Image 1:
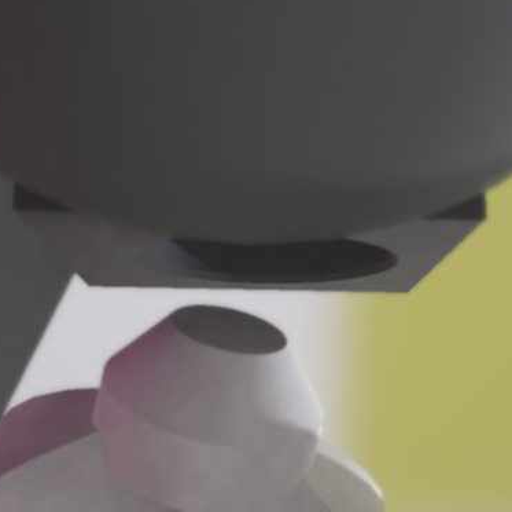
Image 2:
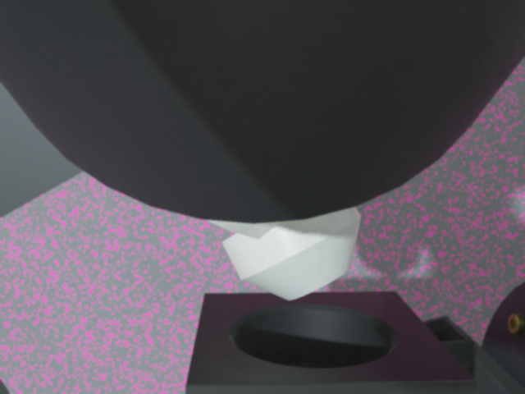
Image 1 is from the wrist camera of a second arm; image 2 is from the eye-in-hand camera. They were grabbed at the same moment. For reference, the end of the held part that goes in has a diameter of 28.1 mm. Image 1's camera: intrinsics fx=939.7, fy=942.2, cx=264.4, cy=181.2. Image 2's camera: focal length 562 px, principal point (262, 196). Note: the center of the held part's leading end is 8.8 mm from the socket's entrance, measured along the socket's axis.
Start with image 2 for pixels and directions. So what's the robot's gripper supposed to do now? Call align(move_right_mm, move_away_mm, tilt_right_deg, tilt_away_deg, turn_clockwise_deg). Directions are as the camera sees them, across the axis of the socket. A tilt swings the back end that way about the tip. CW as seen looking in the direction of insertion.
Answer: align(-1.3, -4.5, 29, -9, 0)
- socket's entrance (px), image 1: (264, 261)
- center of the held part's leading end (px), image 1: (229, 328)
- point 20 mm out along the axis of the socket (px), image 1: (261, 423)
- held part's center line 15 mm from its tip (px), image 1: (202, 438)
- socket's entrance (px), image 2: (312, 331)
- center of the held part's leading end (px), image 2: (319, 283)
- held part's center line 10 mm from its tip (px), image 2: (296, 240)
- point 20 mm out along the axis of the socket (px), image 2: (313, 234)
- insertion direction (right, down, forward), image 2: [0.00, 0.99, 0.14]
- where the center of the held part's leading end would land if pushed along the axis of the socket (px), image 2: (318, 323)
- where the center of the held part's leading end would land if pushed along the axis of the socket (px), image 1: (230, 257)
